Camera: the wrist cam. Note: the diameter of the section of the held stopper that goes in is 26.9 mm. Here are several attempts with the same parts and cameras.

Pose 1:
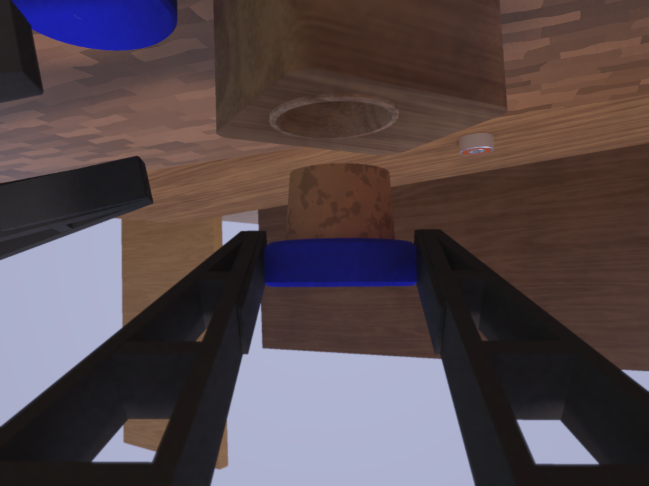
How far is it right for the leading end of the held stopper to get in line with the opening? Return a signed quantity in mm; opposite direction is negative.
-1

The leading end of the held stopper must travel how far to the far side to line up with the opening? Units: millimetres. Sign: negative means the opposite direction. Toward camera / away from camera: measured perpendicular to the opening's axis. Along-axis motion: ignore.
-10

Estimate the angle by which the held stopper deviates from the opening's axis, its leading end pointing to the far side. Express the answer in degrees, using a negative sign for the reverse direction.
0
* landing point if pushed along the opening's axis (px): [337, 133]

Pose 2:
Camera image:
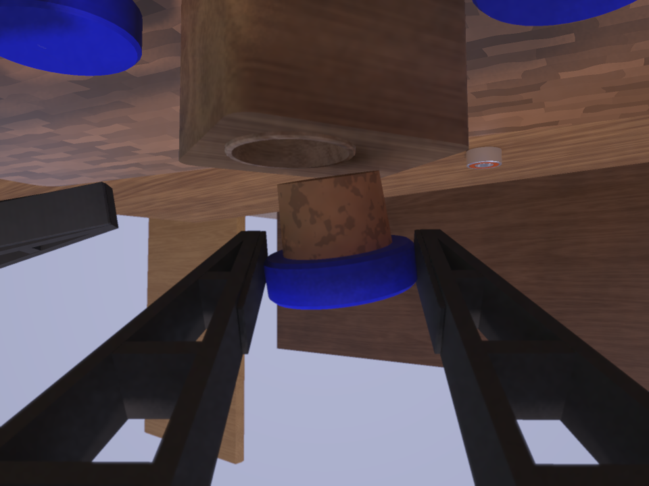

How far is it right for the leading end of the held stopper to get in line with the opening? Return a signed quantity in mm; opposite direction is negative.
-9

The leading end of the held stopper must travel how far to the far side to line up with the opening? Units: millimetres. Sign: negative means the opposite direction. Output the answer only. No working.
-6

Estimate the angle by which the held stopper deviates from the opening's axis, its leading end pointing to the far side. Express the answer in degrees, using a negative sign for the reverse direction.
-12
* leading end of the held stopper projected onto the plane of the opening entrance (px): [327, 161]

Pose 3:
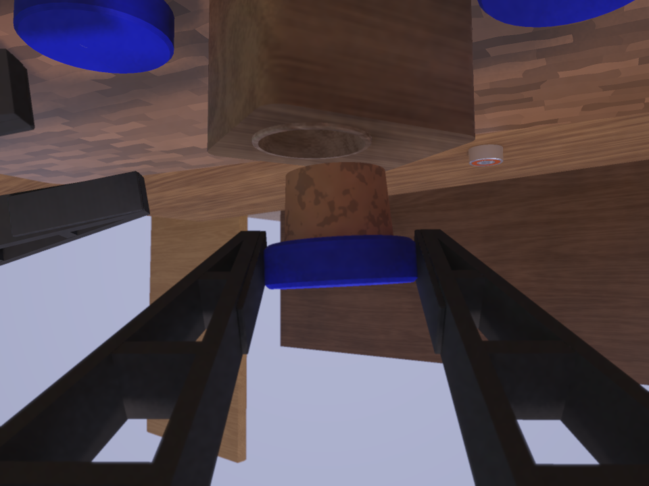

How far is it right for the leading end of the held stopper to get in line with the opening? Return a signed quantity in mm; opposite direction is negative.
-6

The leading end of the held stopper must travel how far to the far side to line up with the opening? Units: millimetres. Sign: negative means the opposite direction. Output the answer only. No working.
0

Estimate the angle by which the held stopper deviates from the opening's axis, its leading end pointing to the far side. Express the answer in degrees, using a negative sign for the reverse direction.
1
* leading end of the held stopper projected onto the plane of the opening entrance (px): [335, 145]

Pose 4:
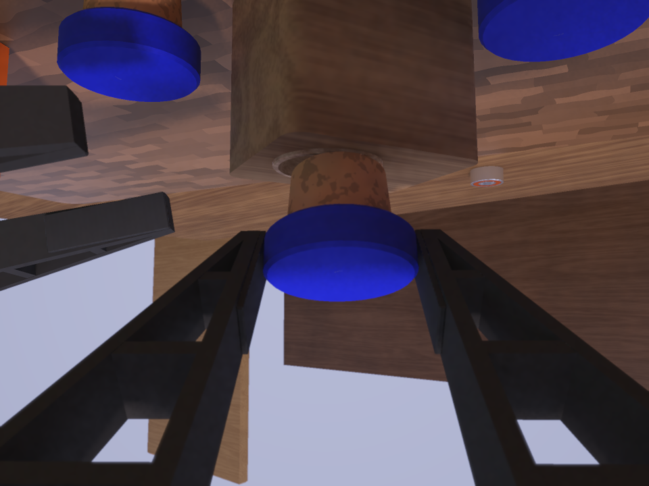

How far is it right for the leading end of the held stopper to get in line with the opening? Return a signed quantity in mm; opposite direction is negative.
-3

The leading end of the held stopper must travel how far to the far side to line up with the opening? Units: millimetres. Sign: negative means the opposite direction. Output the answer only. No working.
5

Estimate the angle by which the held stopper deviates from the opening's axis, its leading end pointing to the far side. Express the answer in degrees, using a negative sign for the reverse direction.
19
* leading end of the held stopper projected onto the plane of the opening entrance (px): [338, 163]

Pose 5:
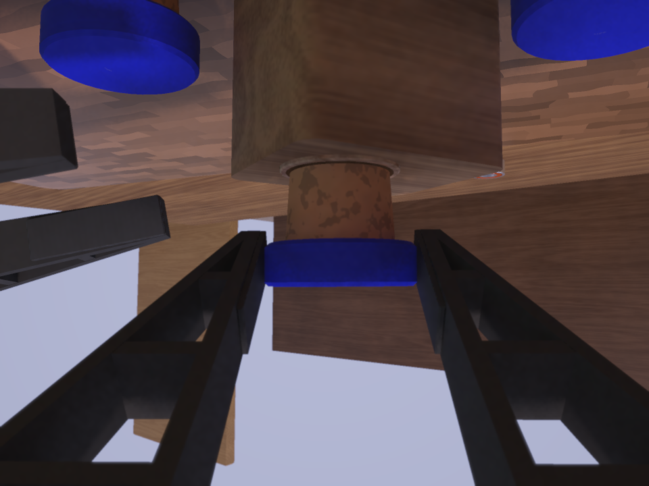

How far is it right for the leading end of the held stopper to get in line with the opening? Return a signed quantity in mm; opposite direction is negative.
0

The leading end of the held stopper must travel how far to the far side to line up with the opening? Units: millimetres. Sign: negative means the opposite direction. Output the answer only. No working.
0

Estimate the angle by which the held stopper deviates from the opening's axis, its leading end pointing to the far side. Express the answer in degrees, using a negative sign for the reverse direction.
0
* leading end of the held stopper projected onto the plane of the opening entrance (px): [339, 173]

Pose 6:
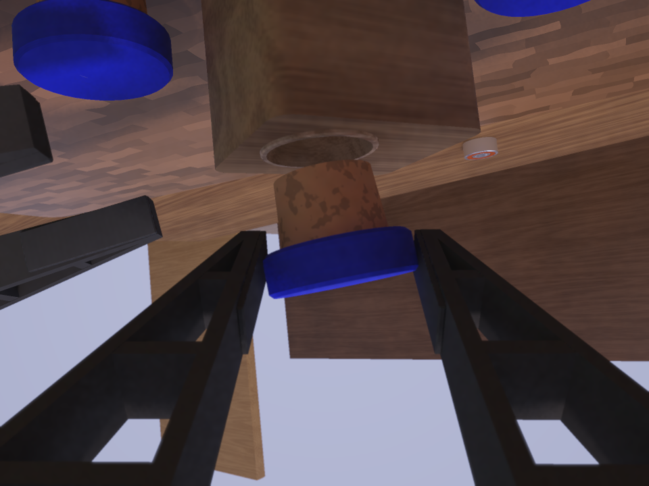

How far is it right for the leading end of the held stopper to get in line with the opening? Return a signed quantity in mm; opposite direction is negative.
0

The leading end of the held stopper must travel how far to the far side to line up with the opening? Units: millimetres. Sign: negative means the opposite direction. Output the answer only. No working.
0

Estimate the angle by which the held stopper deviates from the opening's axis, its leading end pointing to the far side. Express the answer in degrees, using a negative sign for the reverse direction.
1
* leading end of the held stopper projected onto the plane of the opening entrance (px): [319, 153]

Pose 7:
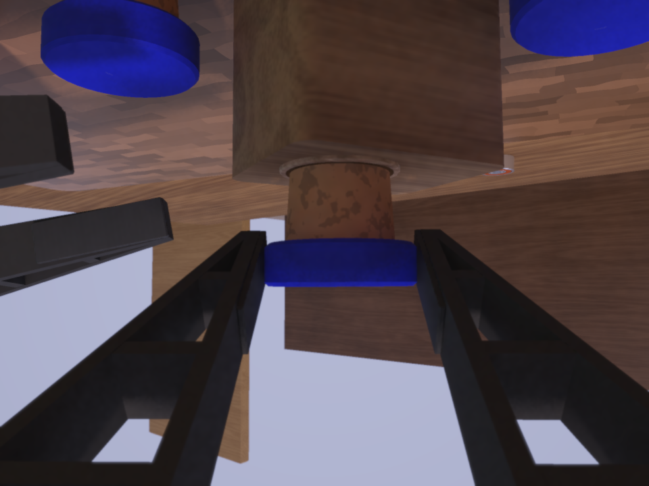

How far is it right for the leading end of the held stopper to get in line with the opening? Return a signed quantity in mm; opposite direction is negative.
0

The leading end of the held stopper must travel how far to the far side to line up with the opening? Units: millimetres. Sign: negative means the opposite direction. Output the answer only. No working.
0

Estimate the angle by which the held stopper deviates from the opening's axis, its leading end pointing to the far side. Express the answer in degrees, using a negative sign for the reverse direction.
0
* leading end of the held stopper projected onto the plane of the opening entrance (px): [339, 174]

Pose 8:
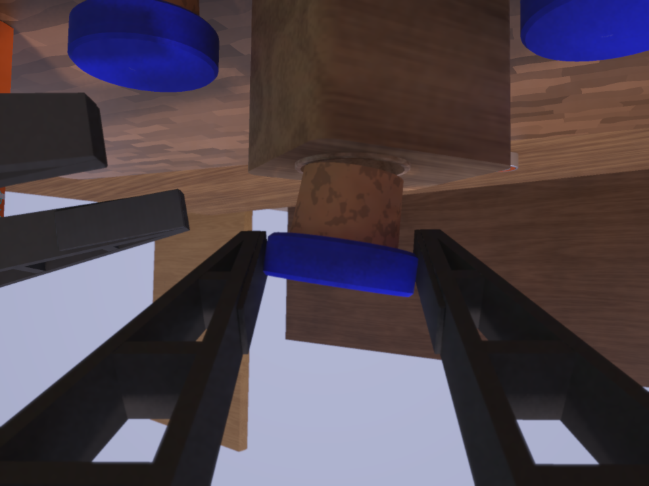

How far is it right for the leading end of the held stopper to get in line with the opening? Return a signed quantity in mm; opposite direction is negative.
0

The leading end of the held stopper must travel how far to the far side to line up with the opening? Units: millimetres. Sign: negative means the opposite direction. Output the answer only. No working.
5

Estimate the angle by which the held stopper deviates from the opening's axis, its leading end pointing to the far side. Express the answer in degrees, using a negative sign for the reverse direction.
1
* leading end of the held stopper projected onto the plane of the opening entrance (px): [353, 166]
